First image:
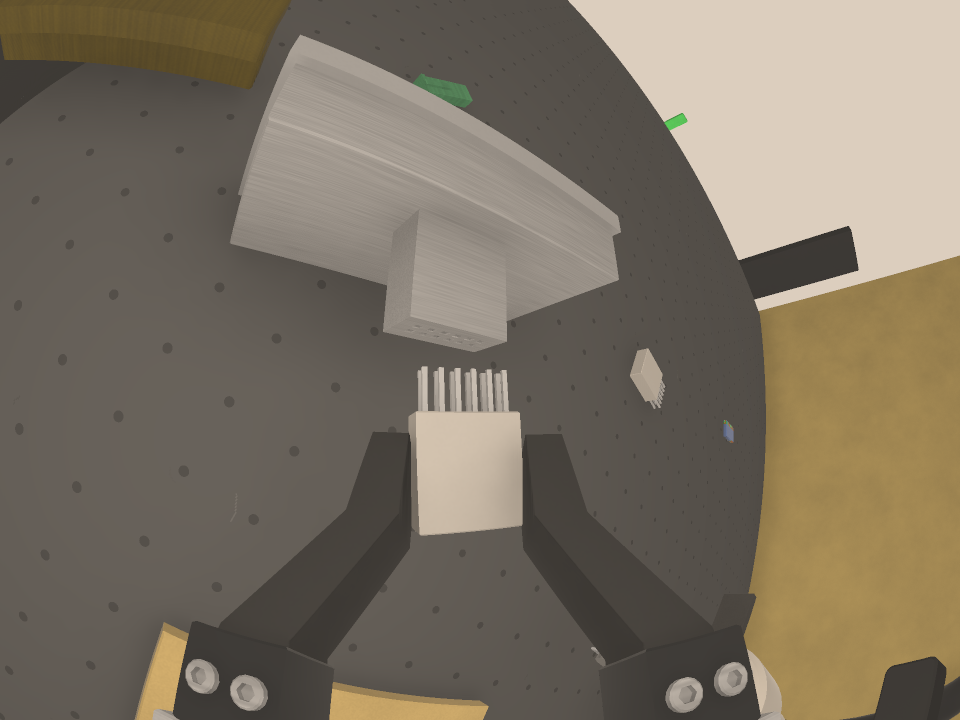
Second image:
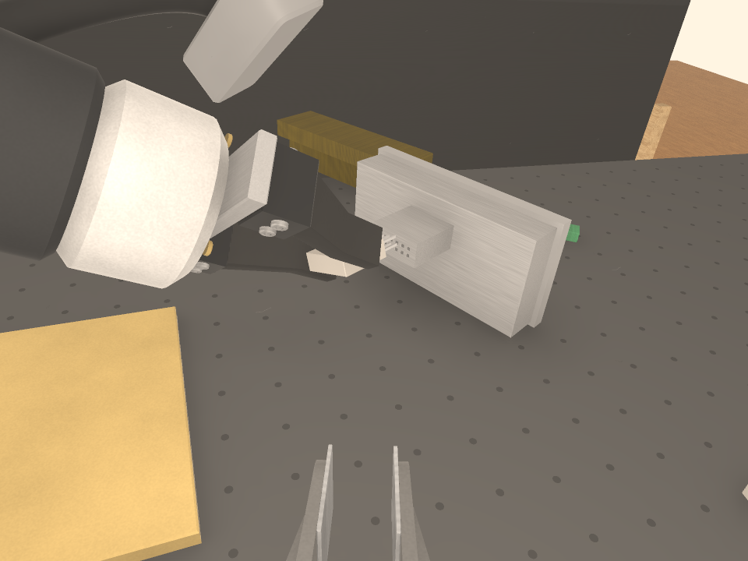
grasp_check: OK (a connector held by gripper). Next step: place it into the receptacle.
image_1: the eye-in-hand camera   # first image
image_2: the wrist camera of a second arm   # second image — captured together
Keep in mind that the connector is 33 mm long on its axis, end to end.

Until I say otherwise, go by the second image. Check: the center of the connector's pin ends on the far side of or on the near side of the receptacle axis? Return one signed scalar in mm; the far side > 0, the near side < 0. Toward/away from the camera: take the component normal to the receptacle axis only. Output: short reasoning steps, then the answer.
The second image: leading end at (380, 239), receptacle at (393, 244)
The first image: leading end at (462, 370), receptacle at (446, 336)
Let g be the gap along the axis, d the offset away from the second image's camera, and s the offset downward in the second image
s ≈ -4.8 mm
In the second image it looks 4.0 mm out along the axis: 0.75 g + 0.66 d + 0.01 s = 4.0
In the first image it looks 3.6 mm across the axis (right is positive): -0.99 d + 0.13 s = 3.6
Solving: g = 9.2 mm, d = -4.3 mm
So: -4.3
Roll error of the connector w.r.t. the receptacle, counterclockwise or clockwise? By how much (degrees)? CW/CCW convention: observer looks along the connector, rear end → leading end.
19° counterclockwise
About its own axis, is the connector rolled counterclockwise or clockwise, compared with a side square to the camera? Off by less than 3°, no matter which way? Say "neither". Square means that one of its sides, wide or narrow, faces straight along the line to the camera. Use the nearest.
clockwise
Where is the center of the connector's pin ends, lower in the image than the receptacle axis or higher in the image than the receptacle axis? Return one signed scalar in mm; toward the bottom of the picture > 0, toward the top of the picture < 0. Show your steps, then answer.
Leading end at (380, 239), receptacle at (393, 244)
Gap along the axis ≈ 9.2 mm
Pushed straight in, it lands at (394, 232)
Its miss has a component of 10.5 px toward the top of the picture
Scale that way ≈ 2.21 px/mm
Offset = 10.5 / 2.21 = 4.8 mm
So: -4.8
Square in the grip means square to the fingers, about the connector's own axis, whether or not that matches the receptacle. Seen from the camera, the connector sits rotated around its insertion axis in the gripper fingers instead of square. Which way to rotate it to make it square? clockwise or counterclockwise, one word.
counterclockwise
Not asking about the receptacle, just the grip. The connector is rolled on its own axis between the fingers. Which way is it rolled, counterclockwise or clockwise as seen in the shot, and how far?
Clockwise, 18°
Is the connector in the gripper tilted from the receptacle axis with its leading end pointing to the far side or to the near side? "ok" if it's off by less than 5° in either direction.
ok
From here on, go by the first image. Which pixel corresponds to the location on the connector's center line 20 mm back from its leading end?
(465, 465)
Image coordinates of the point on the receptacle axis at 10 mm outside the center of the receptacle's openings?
(445, 378)
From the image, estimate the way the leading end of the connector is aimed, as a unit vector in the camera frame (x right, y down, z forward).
[-0.04, -0.97, 0.25]
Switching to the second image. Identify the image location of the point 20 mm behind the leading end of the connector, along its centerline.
(348, 253)
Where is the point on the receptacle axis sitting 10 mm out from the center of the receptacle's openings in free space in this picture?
(378, 252)
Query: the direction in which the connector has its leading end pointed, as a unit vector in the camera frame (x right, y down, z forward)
[0.67, -0.36, 0.65]
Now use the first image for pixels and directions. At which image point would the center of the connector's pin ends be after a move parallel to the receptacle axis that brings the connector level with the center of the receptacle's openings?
(463, 329)
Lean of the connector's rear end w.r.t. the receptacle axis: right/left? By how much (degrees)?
3° right
